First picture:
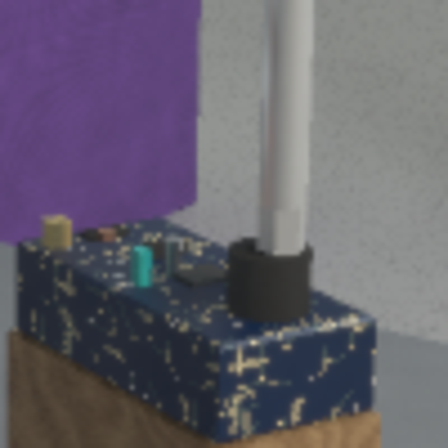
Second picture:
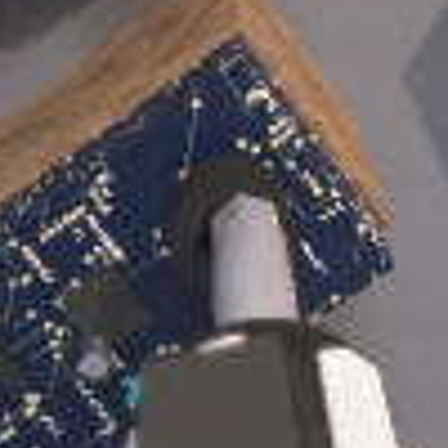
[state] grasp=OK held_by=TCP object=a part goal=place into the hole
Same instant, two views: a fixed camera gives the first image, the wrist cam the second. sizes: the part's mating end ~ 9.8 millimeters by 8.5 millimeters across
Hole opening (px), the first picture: [270, 248]
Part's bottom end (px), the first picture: [281, 251]
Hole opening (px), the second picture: [232, 241]
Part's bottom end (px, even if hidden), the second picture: [247, 226]
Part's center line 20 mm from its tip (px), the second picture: [251, 276]
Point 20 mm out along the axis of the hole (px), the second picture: [236, 292]
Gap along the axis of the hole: 0.2 mm
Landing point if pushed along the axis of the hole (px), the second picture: [246, 225]
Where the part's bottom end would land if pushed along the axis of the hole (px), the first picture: [280, 252]

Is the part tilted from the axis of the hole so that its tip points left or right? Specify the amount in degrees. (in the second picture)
0°

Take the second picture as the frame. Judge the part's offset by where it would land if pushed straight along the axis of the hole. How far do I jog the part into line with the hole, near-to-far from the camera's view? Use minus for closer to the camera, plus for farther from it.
+2.0 mm

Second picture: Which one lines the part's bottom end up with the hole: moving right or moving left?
Left

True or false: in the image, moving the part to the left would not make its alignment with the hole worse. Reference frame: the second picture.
True

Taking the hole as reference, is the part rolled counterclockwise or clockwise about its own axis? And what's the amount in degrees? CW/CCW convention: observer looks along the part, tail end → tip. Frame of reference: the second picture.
21° clockwise

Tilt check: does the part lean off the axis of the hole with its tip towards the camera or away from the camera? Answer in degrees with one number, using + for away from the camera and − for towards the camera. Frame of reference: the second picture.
0
